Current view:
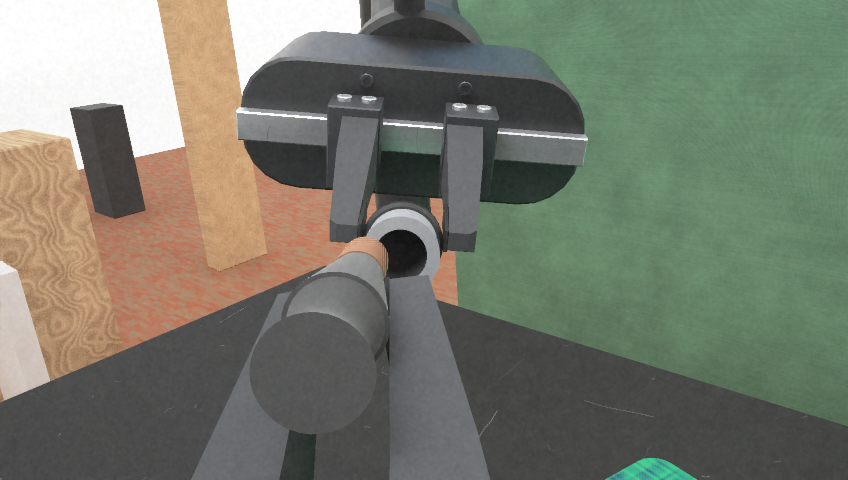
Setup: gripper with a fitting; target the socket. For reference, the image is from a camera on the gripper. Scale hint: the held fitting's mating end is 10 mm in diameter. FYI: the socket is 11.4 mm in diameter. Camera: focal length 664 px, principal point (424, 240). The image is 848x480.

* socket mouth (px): (400, 255)
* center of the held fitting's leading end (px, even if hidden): (365, 259)
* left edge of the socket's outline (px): (373, 256)
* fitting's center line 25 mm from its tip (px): (354, 283)
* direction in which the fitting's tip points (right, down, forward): [-0.01, -0.13, 0.99]
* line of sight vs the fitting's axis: 10.4°
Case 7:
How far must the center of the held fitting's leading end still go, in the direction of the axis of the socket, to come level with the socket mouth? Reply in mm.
Can't tell exactly when looking along the axis: roughly 0 to 8 mm. A look from the side would settle it.
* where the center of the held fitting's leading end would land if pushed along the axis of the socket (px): (365, 258)
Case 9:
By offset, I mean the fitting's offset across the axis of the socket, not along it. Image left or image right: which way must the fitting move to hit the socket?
Image right
